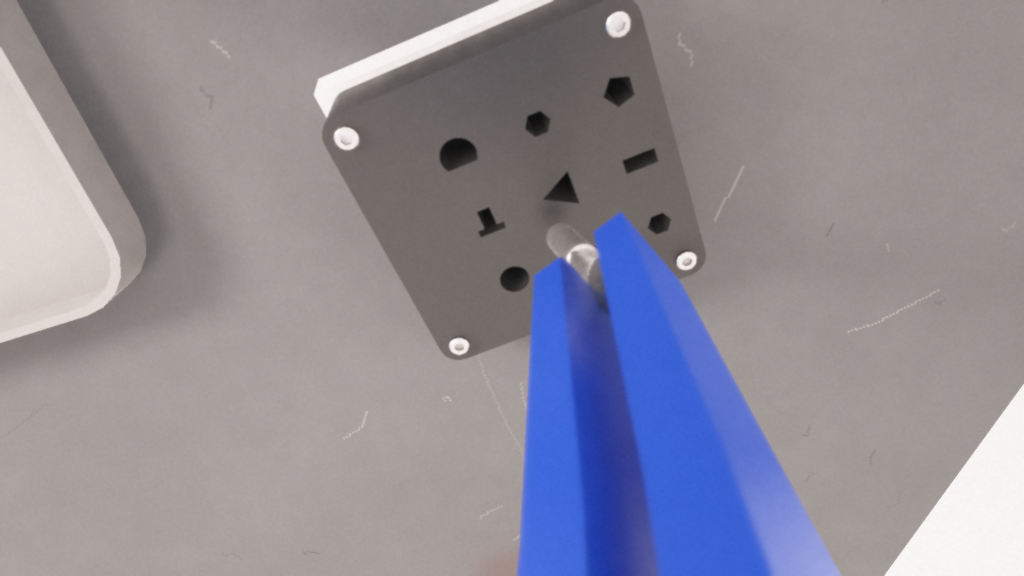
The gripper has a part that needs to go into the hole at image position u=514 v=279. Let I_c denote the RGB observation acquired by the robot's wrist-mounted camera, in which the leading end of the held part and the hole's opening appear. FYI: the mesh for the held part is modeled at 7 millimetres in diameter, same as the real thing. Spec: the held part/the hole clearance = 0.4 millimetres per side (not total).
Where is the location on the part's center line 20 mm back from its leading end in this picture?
(575, 253)

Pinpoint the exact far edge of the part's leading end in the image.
(563, 247)

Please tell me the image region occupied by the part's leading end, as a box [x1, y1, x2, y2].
[548, 225, 571, 248]

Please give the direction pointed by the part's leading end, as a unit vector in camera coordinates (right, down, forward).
[-0.10, -0.24, 0.97]

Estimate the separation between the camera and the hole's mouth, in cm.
18.2 cm

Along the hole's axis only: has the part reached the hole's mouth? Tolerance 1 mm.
no

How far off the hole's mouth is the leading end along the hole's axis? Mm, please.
6 mm

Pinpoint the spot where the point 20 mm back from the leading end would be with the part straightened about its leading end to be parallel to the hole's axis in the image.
(574, 279)

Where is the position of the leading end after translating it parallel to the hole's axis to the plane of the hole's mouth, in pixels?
(556, 225)

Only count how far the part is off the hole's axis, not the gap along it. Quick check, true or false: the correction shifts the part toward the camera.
False

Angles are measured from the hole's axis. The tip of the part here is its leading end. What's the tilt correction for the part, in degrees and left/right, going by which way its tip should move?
4° right

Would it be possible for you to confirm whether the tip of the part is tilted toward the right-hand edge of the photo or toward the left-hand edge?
It is tilted toward the left-hand edge.

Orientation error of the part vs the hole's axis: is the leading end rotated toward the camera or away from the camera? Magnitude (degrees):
17 degrees away
